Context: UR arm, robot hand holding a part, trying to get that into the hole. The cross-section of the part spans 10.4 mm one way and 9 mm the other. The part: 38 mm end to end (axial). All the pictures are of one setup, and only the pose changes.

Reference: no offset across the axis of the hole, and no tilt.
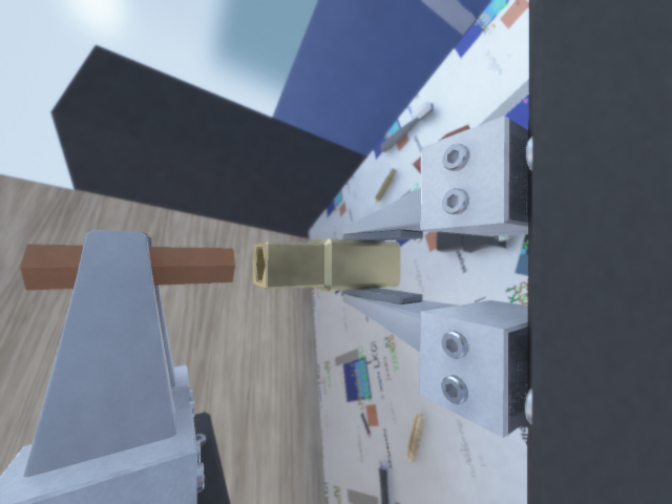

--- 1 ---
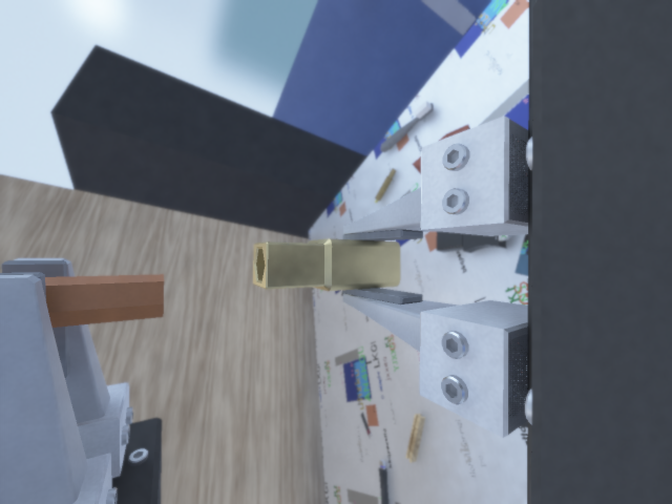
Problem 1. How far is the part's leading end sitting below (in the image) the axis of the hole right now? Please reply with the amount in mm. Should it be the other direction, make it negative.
7.2

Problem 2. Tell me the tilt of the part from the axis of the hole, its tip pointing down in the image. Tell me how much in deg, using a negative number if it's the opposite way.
0

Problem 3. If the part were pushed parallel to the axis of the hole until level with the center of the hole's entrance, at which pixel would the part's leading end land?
(259, 290)

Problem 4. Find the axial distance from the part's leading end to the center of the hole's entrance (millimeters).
23.1 mm

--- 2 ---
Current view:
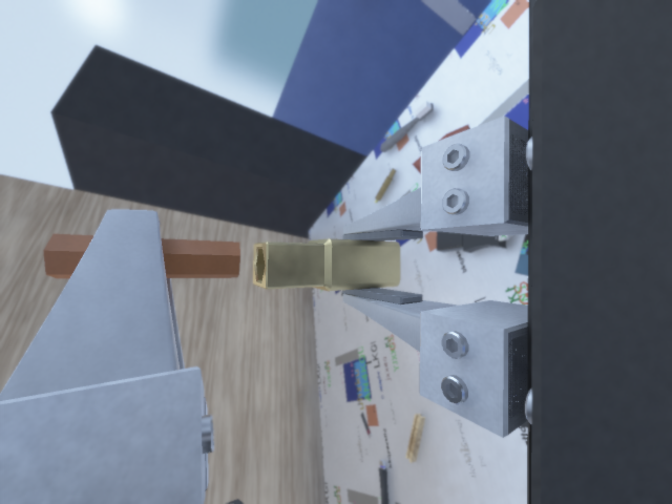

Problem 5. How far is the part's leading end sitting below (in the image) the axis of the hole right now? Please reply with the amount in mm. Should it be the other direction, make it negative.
-1.3

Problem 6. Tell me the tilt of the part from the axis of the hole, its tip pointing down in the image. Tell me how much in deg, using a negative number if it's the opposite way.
1

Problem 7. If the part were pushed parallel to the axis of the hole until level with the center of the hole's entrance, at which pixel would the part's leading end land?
(258, 260)

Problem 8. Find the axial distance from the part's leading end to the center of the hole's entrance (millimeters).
5.5 mm

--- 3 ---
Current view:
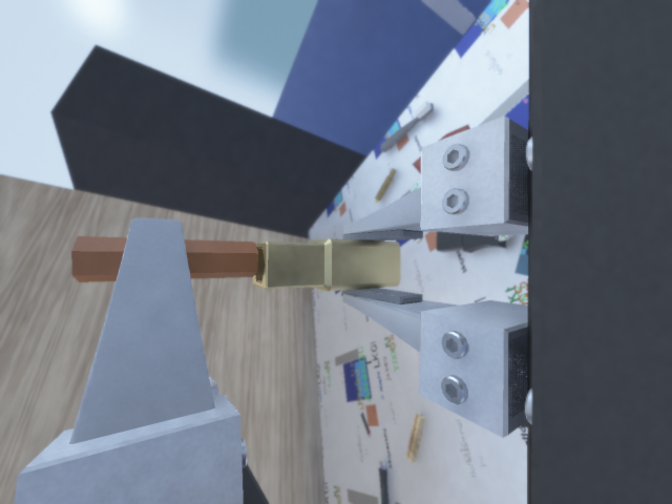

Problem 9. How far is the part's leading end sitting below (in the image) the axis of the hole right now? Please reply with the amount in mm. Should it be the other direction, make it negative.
-1.5

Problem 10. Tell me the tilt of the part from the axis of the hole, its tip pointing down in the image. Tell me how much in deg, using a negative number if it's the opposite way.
0

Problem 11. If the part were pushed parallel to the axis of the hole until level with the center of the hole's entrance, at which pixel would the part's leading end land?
(257, 259)

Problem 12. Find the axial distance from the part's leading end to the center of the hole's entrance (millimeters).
1.0 mm

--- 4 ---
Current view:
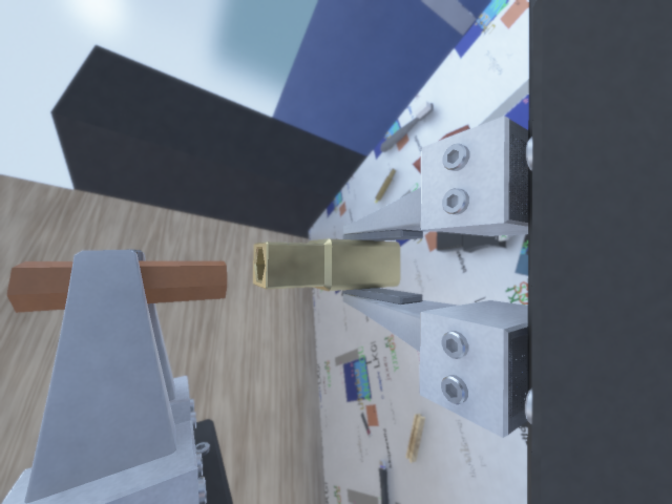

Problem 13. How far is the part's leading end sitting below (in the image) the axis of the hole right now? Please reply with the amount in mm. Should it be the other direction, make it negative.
3.8

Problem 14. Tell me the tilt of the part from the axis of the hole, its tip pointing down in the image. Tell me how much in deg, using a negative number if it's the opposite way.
0

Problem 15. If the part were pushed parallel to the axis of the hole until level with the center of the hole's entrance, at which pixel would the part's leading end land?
(259, 278)

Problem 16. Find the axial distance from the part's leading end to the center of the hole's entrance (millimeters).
9.2 mm

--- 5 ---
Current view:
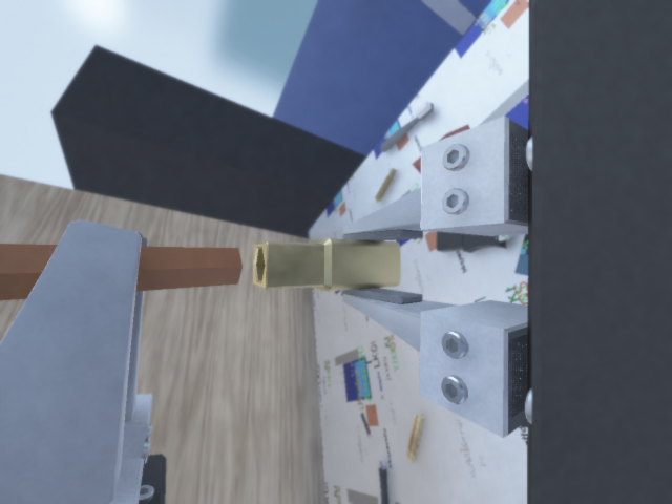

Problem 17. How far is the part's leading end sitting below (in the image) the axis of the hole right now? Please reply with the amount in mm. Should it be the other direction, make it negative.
0.1

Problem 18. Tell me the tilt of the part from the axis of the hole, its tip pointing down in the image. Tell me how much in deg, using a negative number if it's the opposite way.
-1

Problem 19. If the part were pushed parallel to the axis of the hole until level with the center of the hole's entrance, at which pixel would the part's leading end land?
(264, 265)

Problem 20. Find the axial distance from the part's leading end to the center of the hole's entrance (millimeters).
7.7 mm

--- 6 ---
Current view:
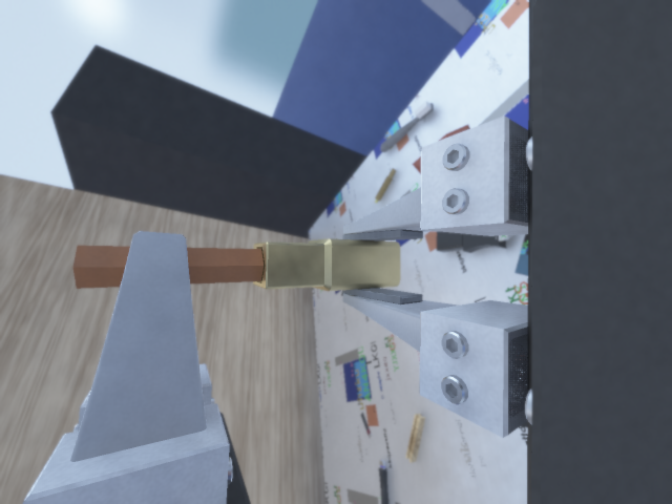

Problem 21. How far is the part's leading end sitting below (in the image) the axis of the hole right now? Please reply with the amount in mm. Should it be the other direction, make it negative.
0.0

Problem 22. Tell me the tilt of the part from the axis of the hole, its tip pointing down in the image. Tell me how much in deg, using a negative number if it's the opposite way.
0

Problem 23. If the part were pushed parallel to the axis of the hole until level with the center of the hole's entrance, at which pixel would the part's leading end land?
(259, 264)

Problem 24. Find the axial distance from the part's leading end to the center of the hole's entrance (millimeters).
0.2 mm

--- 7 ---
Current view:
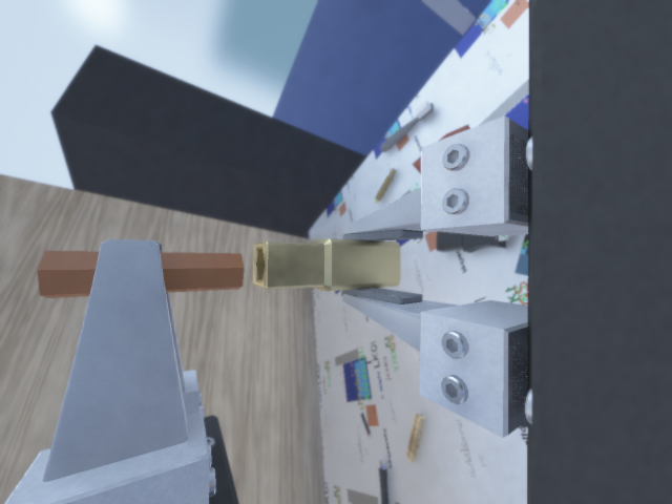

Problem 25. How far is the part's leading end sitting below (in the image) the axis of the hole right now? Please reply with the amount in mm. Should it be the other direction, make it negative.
1.8

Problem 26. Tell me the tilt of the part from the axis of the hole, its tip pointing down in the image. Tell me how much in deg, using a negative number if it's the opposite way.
0

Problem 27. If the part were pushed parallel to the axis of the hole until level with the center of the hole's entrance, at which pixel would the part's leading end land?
(259, 271)

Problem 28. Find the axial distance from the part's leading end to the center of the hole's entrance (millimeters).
5.2 mm
